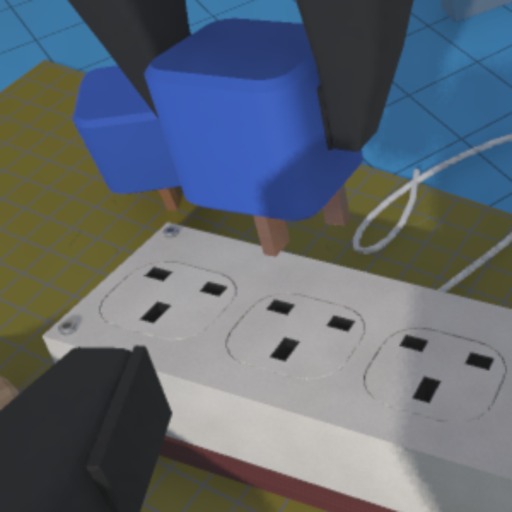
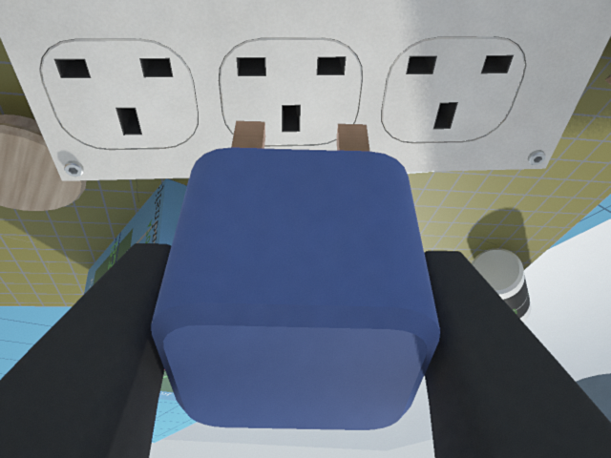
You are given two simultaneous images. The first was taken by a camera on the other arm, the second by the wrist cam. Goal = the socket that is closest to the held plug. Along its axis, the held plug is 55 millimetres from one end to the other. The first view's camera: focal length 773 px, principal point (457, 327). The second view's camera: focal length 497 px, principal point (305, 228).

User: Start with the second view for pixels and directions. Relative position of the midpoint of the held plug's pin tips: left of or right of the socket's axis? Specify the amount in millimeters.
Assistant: 0.6 mm right
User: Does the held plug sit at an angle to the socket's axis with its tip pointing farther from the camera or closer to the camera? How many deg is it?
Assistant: 1° farther
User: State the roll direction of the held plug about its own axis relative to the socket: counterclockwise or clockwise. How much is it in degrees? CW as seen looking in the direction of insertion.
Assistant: 0°
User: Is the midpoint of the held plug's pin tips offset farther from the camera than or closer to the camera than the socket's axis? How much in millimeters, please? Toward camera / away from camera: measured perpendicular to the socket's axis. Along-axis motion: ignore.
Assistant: 4.6 mm closer
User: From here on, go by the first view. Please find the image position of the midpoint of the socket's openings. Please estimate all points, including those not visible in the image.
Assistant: (296, 333)
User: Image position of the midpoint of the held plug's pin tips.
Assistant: (290, 234)
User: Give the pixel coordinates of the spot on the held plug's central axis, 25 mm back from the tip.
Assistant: (271, 157)
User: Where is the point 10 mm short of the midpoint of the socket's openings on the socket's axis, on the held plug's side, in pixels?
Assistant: (292, 310)
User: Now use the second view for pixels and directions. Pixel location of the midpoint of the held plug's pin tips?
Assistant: (300, 162)
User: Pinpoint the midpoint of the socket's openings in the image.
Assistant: (291, 96)
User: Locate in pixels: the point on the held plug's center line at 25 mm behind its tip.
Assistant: (298, 242)
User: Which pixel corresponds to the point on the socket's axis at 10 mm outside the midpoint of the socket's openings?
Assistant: (293, 116)
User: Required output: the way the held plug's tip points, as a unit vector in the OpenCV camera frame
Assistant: [0.01, -0.73, 0.69]
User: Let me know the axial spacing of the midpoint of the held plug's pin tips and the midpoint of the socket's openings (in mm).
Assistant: 35.9
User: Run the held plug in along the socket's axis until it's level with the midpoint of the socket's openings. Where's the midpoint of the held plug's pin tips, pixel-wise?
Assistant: (291, 82)
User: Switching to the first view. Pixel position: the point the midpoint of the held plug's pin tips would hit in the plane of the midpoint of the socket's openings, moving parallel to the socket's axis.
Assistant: (303, 324)
